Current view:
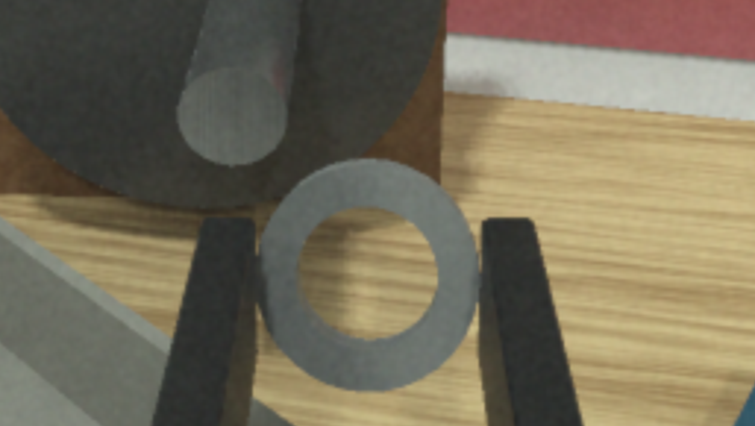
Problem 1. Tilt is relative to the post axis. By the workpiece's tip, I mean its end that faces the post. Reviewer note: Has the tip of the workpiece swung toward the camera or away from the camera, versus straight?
The tip has swung 20° away from the camera.

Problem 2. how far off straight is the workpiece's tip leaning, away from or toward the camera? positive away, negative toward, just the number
+20°

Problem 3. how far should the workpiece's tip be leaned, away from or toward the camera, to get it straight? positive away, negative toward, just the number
-20°

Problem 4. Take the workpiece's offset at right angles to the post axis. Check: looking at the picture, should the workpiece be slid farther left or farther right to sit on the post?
Farther left

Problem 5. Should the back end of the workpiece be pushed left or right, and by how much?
Right, 6°

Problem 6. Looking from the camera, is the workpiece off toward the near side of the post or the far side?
Far side

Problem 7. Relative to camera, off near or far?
Far

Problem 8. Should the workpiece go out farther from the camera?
No
